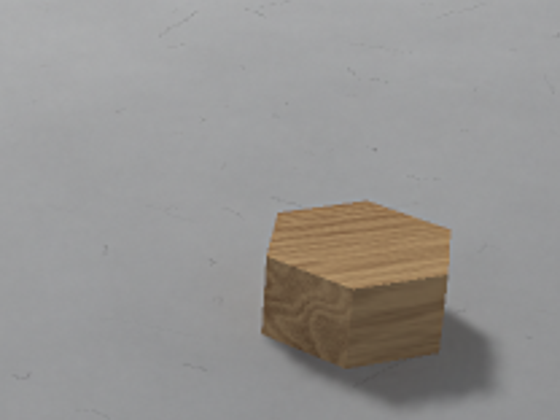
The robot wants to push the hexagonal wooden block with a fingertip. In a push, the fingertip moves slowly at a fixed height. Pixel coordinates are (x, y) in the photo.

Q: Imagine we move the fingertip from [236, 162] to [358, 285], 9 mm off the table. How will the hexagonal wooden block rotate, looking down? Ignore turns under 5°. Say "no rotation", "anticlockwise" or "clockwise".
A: no rotation
